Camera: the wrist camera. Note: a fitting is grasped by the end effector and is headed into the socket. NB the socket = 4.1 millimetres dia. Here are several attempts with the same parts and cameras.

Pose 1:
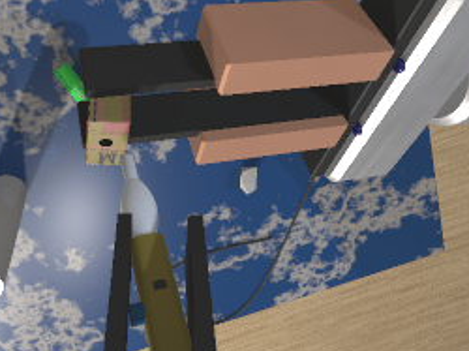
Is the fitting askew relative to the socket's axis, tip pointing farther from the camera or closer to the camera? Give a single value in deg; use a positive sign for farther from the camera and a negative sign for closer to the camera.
6
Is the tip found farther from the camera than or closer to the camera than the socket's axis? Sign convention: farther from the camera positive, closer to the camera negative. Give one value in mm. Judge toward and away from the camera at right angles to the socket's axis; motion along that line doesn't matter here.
1.9
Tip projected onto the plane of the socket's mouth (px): (126, 146)

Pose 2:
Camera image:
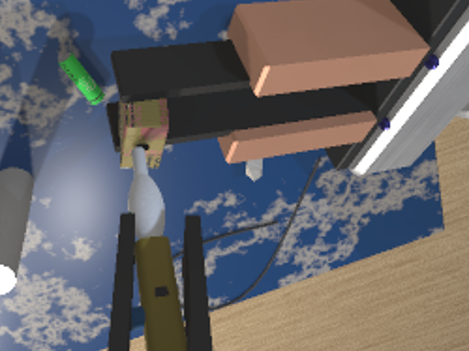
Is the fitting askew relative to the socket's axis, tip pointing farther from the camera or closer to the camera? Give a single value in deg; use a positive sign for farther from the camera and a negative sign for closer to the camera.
0
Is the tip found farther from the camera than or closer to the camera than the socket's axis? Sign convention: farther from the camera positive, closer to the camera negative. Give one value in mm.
-0.2
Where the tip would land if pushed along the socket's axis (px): (137, 147)

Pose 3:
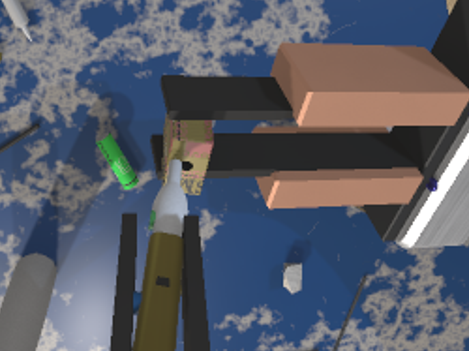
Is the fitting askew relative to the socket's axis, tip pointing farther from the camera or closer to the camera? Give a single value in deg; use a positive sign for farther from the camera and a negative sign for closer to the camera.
0
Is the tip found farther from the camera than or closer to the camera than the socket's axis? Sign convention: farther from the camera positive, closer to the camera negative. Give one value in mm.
-1.3
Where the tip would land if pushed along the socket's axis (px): (175, 162)

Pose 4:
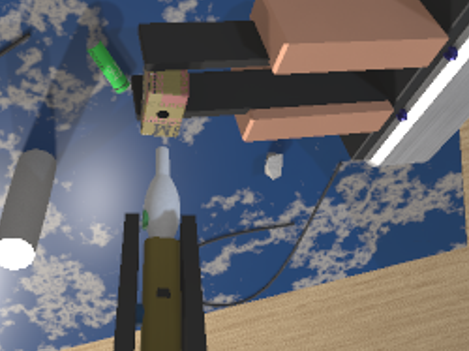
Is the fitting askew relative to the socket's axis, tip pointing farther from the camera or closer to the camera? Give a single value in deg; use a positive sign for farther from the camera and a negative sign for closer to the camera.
0
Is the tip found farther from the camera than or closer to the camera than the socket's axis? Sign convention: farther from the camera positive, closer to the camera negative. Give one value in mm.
0.0
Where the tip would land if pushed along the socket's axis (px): (162, 114)

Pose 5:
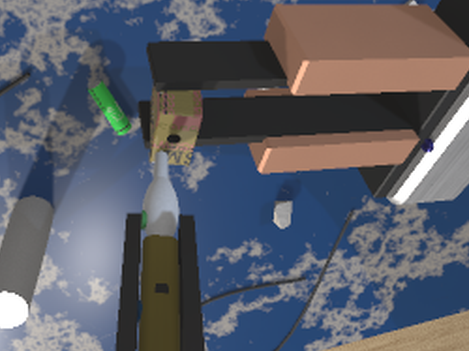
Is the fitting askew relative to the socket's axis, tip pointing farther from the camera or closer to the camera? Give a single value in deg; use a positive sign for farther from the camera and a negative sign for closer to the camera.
0
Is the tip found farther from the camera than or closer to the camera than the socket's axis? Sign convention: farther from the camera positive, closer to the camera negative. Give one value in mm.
7.1
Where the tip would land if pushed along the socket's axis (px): (161, 154)

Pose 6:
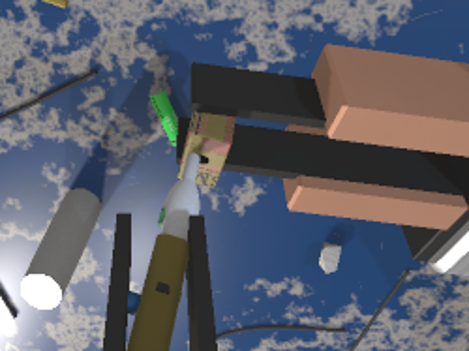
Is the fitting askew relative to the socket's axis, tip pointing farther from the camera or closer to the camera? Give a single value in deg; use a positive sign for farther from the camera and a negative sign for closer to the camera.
-2
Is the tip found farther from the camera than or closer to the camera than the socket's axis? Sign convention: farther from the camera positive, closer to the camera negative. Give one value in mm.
-0.6
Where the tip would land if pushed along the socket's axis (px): (193, 156)

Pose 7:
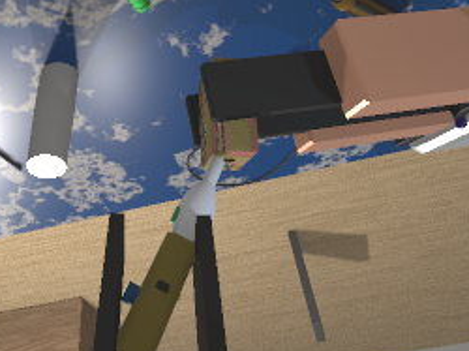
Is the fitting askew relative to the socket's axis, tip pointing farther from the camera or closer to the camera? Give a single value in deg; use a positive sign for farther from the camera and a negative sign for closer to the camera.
22
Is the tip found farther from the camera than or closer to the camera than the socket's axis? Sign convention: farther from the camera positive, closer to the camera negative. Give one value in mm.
-5.2
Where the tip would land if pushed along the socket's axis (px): (218, 155)

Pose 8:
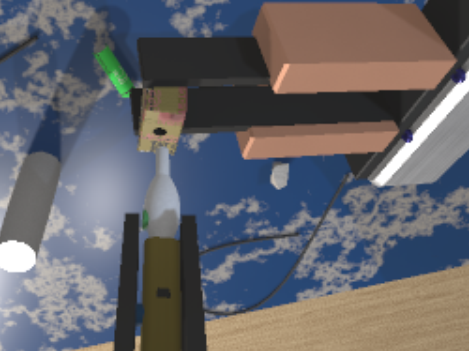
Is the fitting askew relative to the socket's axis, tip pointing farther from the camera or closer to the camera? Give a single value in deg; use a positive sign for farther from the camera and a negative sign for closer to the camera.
0
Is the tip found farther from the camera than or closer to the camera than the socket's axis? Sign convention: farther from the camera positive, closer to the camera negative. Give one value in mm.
-1.5
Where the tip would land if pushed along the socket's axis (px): (163, 129)
